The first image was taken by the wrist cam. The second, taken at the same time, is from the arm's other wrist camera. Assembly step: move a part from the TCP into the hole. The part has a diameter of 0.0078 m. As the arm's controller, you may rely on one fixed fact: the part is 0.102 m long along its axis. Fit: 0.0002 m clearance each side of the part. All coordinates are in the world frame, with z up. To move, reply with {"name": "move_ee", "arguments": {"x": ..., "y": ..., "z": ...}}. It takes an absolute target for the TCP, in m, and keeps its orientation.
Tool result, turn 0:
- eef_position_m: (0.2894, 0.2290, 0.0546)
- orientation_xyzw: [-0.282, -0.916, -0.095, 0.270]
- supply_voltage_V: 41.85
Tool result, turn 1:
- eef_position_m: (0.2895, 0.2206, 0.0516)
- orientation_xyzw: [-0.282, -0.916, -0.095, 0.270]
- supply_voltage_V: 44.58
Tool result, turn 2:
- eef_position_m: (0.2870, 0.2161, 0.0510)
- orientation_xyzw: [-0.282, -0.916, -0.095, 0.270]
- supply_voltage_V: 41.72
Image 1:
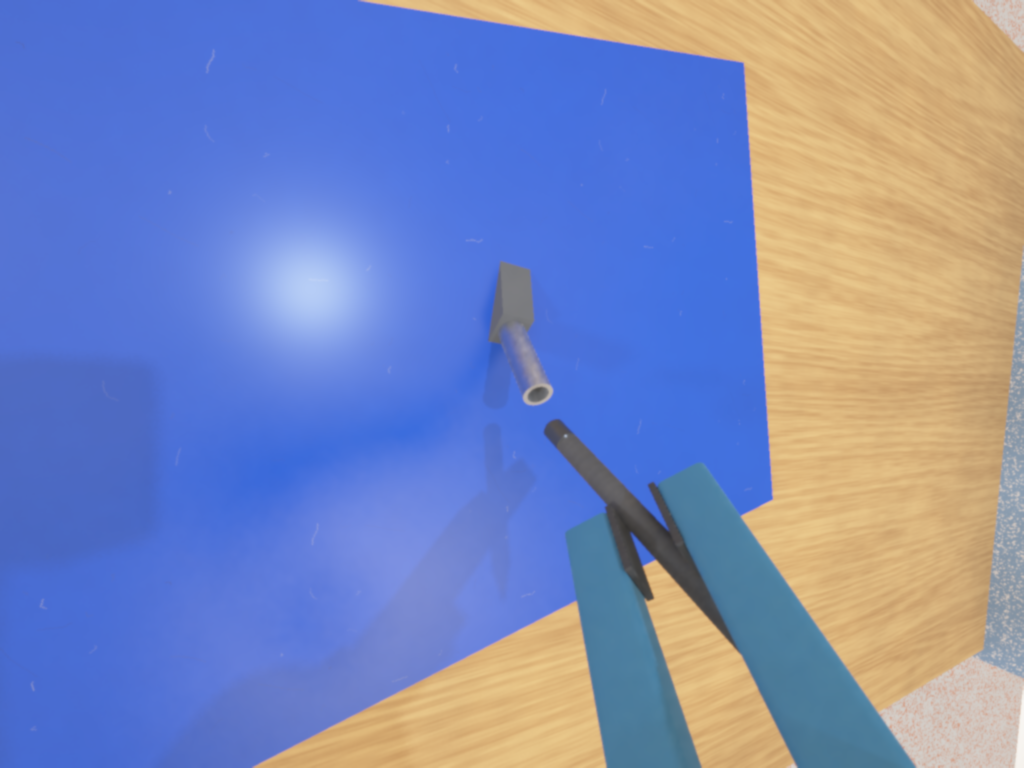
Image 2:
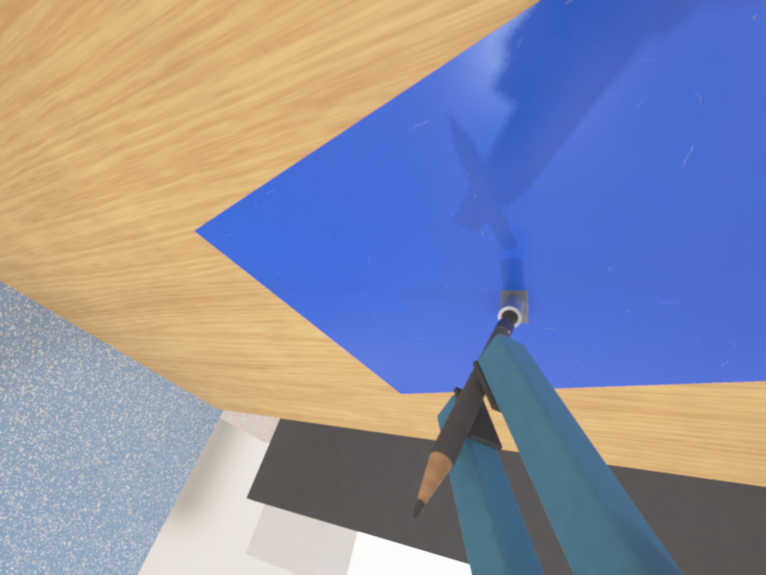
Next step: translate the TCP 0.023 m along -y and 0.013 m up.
{"name": "move_ee", "arguments": {"x": 0.2870, "y": 0.1931, "z": 0.0640}}
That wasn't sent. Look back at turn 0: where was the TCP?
(0.2894, 0.2290, 0.0546)
